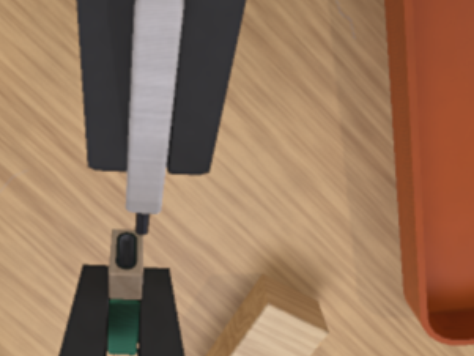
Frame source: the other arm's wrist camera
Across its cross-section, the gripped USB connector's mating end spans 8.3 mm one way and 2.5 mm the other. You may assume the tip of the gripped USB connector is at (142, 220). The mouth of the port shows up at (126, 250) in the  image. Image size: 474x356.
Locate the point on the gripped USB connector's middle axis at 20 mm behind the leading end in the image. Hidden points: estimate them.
(149, 128)
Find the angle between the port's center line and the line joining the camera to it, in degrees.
41.0
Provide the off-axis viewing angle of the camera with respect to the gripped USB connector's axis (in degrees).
46.7
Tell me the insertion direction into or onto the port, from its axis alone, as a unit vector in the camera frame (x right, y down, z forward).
[-0.01, 0.69, 0.72]
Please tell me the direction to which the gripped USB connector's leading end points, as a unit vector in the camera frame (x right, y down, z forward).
[-0.02, 0.72, 0.69]
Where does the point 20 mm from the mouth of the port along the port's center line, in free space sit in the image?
(129, 176)
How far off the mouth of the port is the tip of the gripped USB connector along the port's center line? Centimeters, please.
1.19 cm
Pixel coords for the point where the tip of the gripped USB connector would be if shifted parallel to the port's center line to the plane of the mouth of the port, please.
(139, 262)
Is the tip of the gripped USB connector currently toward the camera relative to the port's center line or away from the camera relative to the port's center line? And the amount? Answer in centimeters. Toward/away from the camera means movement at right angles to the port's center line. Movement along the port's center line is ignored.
0.29 cm toward
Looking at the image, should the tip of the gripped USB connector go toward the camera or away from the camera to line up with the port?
away
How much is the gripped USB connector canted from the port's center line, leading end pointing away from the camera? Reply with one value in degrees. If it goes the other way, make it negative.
-2.4
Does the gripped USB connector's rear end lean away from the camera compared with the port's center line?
yes
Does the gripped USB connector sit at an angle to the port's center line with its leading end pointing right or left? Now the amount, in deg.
0.3° left
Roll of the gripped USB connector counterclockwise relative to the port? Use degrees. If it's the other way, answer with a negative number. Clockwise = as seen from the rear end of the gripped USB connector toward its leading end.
-3.0
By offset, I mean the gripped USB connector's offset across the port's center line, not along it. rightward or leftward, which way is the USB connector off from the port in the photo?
rightward
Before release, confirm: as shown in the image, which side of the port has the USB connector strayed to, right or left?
Right
